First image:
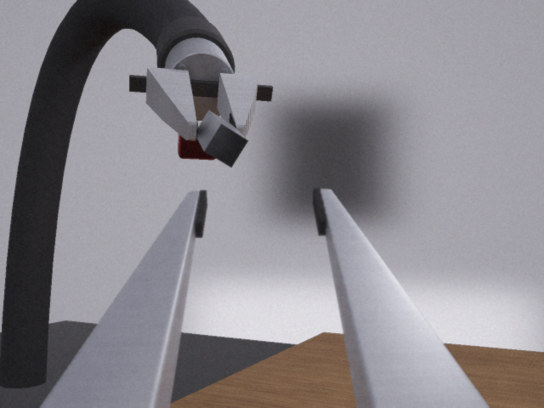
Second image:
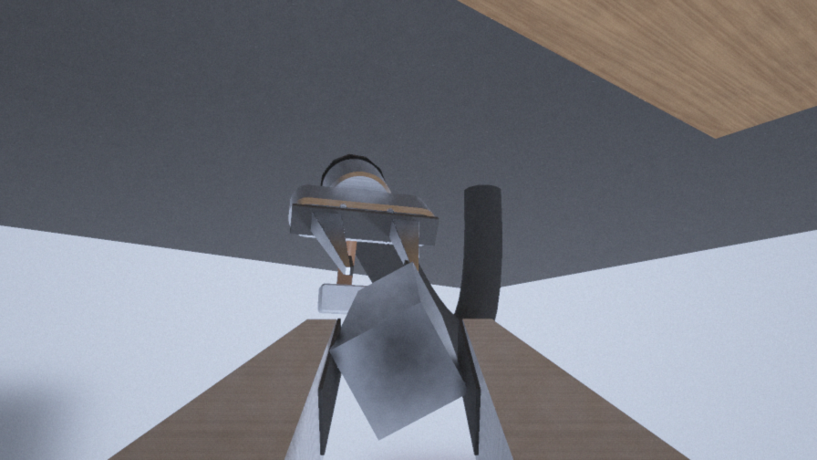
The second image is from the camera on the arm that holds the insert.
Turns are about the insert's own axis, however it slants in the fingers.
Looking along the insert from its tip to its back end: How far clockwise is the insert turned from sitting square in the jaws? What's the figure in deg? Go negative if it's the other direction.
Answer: 28

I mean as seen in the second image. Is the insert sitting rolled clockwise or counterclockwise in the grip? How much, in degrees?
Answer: 28° counterclockwise

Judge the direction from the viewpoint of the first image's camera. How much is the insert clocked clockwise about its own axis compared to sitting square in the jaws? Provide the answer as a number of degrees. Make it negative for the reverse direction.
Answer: 28
